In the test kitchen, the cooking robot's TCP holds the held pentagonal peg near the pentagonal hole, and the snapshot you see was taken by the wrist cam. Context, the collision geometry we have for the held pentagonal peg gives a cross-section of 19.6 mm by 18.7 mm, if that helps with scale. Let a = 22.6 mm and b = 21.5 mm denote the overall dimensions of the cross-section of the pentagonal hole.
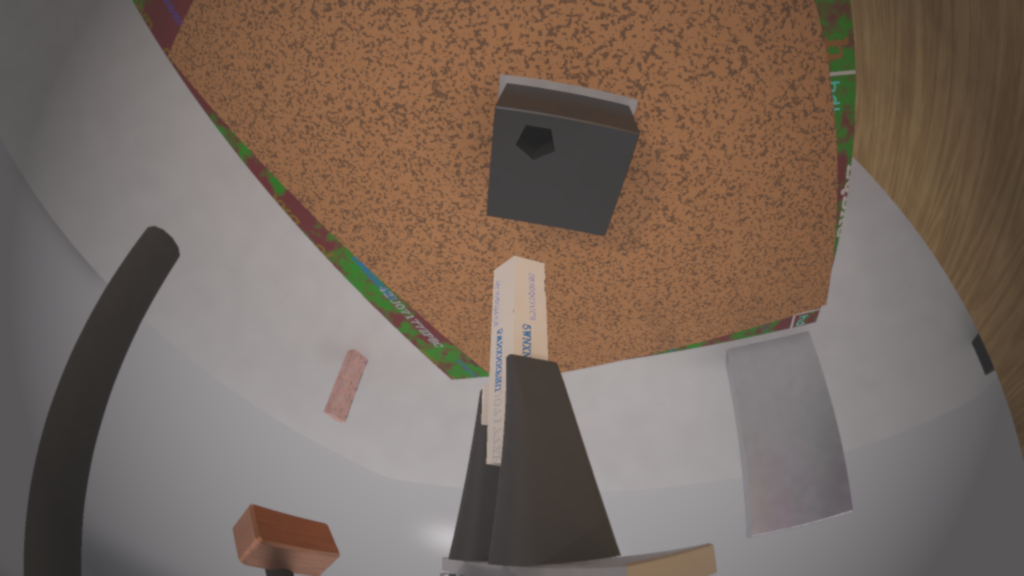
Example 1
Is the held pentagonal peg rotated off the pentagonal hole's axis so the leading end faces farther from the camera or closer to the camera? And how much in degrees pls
Closer, 8.3°
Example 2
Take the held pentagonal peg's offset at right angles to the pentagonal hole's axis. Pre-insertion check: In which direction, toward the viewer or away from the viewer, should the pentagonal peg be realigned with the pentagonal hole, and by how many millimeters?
Toward the viewer, 10.8 mm
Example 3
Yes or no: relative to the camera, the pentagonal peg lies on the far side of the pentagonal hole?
Yes
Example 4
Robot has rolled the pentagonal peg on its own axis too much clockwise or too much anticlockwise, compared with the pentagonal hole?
clockwise
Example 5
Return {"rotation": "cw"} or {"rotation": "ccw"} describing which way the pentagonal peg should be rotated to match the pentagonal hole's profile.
{"rotation": "ccw"}
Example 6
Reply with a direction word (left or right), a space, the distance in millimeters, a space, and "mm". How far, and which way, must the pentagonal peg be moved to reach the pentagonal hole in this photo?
left 3.0 mm
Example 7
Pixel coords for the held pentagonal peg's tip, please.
(520, 271)
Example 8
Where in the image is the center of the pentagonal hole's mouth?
(536, 142)
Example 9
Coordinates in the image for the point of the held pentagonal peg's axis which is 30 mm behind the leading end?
(520, 342)
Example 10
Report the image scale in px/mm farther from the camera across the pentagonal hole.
1.6
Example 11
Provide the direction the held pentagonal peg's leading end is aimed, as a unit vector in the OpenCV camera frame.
[0.01, -0.84, 0.54]
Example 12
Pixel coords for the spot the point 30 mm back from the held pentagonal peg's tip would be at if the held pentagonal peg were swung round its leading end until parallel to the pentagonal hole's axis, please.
(510, 335)
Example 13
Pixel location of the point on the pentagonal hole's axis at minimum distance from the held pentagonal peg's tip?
(516, 250)
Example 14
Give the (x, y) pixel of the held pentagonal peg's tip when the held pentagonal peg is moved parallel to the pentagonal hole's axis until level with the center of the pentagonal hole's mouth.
(538, 159)
